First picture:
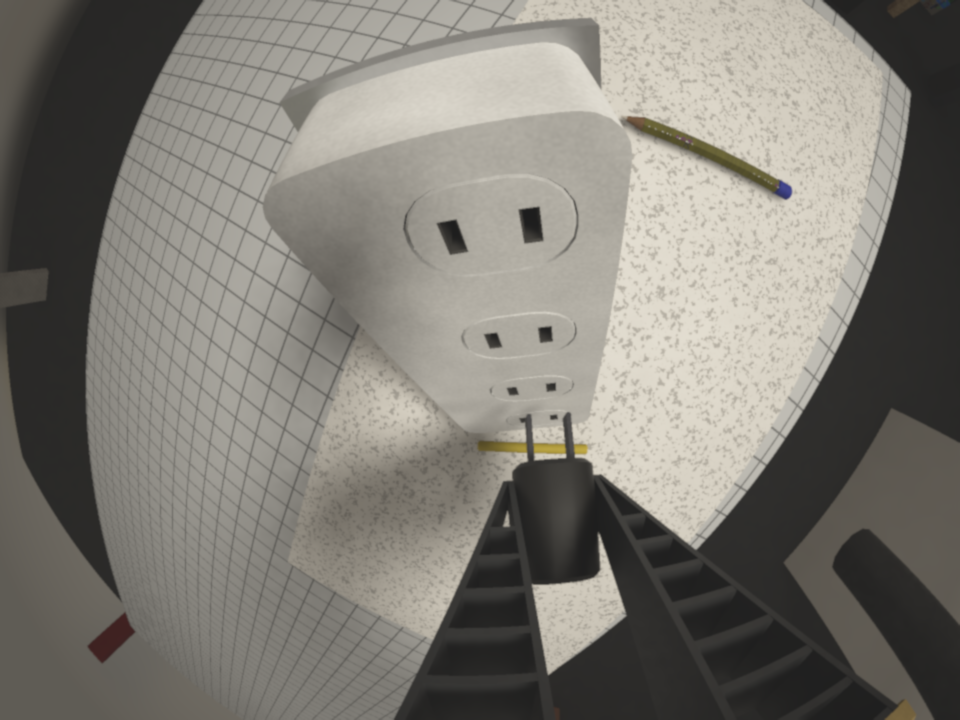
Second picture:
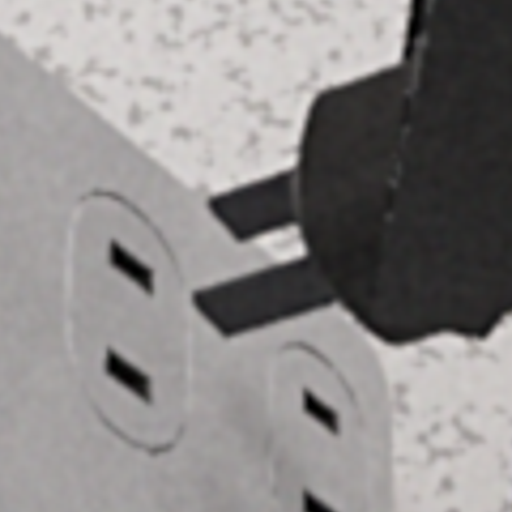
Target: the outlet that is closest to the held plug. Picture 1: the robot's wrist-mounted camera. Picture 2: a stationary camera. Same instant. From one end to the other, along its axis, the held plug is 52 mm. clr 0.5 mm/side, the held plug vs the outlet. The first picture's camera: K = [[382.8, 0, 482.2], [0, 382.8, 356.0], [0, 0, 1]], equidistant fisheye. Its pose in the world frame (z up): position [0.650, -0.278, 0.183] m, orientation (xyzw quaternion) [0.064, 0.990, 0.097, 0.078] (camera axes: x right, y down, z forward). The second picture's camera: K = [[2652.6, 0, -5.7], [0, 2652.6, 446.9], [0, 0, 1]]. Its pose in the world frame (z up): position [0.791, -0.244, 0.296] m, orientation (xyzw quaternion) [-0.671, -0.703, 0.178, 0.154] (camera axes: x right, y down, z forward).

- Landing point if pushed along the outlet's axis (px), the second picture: [140, 292]
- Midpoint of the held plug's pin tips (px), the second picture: [213, 268]
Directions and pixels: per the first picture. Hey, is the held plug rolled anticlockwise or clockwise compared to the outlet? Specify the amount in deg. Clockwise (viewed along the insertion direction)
11° clockwise
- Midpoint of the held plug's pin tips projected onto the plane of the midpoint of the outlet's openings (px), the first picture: [544, 389]
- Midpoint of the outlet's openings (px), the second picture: [130, 321]
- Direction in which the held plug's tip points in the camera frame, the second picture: [-0.79, 0.24, 0.56]
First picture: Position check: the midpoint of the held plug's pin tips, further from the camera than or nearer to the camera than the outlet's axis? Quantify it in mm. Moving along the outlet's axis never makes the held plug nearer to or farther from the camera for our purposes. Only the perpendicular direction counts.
1.5 mm further
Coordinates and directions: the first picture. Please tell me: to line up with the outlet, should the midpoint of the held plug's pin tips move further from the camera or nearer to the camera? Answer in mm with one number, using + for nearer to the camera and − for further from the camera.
+1.5
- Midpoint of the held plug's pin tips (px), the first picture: [547, 415]
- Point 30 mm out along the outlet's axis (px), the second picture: [388, 237]
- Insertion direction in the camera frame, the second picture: [-0.79, 0.24, 0.56]
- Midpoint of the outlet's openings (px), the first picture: [531, 389]
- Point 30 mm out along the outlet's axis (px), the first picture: [538, 480]
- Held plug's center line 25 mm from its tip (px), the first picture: [553, 492]
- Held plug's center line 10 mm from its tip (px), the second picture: [298, 240]
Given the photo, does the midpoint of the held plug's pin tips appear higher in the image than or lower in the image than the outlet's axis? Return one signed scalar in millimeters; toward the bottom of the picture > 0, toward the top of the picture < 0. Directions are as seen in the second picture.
-2.5
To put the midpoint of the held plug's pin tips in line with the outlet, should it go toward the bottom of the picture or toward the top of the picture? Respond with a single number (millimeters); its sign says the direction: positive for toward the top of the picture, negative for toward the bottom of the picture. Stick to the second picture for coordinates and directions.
-2.5
